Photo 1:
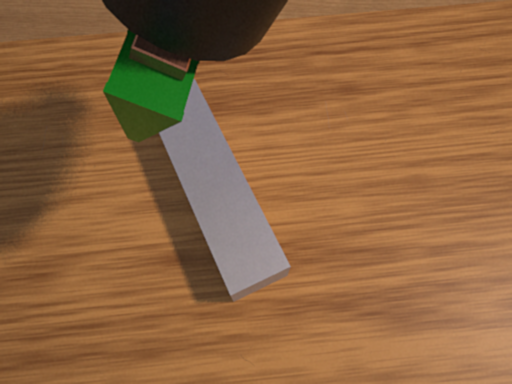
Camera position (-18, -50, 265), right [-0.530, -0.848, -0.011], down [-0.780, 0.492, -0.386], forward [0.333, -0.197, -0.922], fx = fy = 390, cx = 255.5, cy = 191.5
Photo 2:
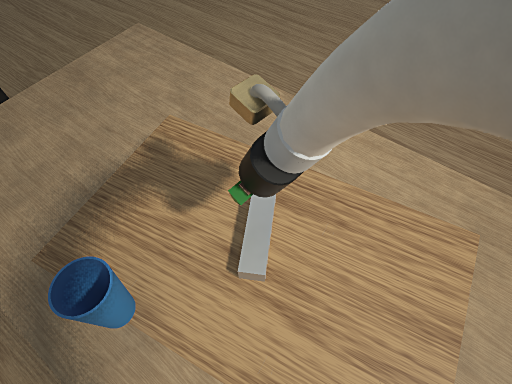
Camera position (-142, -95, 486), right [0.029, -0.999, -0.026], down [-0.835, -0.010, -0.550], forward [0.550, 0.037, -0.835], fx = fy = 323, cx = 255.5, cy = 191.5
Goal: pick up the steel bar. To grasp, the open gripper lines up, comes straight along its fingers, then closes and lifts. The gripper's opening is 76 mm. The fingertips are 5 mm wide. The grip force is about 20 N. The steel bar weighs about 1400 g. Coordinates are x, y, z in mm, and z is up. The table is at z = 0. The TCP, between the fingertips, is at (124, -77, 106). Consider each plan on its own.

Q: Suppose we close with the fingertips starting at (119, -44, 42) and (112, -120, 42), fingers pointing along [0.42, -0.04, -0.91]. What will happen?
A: The fingers miss it, and close on air.

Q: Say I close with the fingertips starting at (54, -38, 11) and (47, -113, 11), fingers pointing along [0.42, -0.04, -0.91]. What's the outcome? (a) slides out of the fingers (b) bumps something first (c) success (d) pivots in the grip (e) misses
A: d
